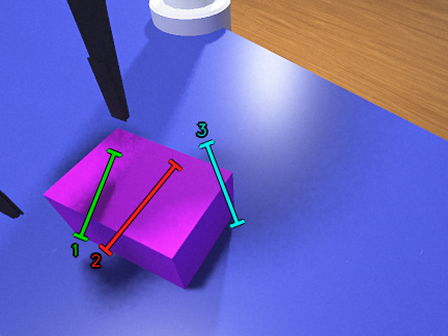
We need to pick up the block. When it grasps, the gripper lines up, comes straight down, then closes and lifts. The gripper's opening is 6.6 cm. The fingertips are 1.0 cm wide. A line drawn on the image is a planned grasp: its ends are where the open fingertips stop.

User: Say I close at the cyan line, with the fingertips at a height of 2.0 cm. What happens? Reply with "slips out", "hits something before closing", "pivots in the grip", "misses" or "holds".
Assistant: slips out
